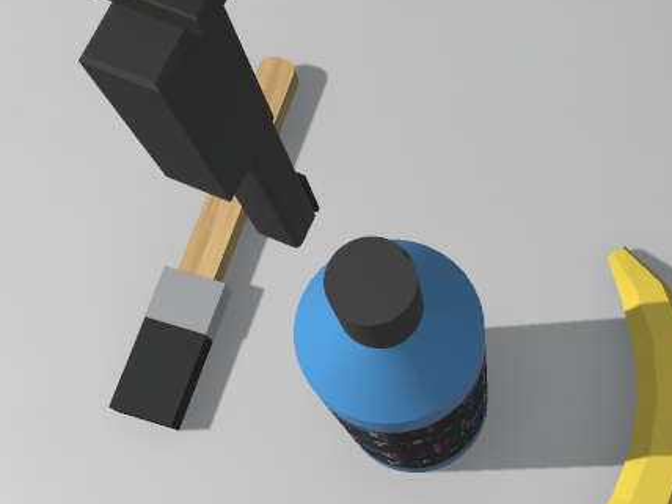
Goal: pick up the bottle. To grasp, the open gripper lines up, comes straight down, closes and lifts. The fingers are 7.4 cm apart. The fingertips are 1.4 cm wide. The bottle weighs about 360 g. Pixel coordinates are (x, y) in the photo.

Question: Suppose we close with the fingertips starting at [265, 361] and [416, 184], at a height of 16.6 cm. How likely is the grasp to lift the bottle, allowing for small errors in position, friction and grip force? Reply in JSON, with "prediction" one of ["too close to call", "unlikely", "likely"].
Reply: {"prediction": "too close to call"}
